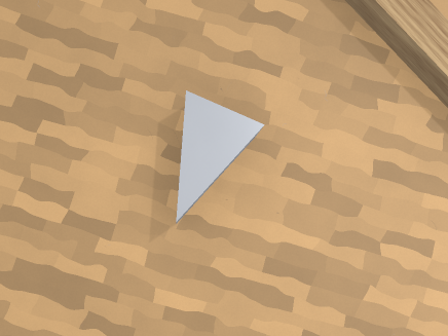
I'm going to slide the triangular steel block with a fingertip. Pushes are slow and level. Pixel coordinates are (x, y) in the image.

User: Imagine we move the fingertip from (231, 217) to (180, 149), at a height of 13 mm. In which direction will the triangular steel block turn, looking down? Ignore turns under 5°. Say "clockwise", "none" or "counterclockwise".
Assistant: clockwise

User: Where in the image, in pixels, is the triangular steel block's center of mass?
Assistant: (207, 150)

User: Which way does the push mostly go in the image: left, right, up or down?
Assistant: up
